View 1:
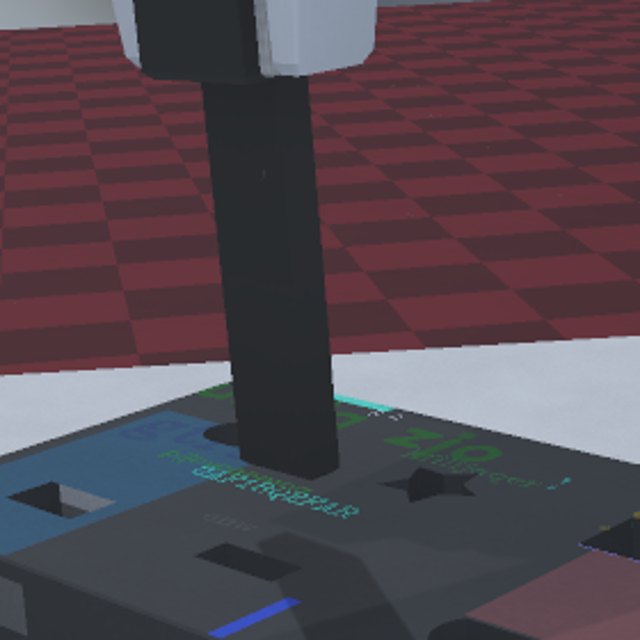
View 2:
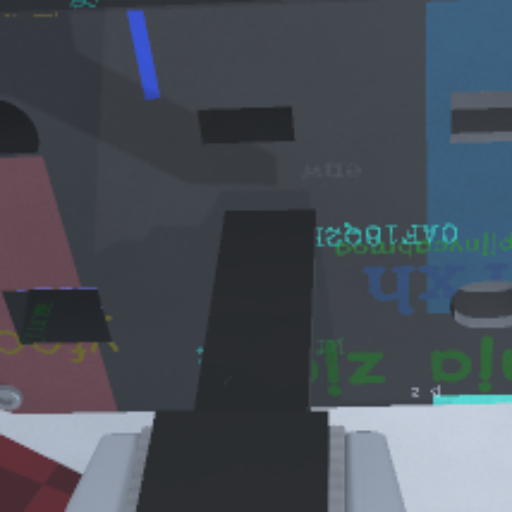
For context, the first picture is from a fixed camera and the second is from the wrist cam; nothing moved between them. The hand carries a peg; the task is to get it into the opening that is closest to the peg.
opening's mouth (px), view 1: (247, 561)
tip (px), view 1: (289, 467)
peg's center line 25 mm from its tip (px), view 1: (271, 275)
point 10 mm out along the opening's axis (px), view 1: (242, 486)
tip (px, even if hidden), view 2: (271, 222)
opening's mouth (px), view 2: (246, 125)
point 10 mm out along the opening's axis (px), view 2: (239, 162)
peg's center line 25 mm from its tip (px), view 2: (261, 328)
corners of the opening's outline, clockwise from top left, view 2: (196, 109), (291, 106), (295, 141), (202, 144)
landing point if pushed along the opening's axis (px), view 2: (276, 190)
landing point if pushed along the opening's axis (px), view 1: (293, 529)

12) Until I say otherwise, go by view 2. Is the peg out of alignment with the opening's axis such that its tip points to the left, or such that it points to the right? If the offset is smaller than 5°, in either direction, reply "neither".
neither

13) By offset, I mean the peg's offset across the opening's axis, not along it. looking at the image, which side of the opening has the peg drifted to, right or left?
right

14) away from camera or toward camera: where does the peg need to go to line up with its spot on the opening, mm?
toward camera, 10.2 mm

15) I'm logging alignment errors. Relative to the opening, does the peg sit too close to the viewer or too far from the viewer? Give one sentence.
It sits too far from the viewer.

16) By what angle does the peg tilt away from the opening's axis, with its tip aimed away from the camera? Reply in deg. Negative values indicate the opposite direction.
2

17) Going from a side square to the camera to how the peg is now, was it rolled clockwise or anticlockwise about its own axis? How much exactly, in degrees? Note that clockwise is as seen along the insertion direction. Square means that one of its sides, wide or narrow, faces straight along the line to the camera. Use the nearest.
8° anticlockwise

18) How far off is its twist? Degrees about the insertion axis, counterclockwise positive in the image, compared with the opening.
-3

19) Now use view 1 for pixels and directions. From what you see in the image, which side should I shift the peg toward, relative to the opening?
The left

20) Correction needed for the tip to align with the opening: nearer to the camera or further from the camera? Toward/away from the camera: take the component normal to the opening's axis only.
nearer
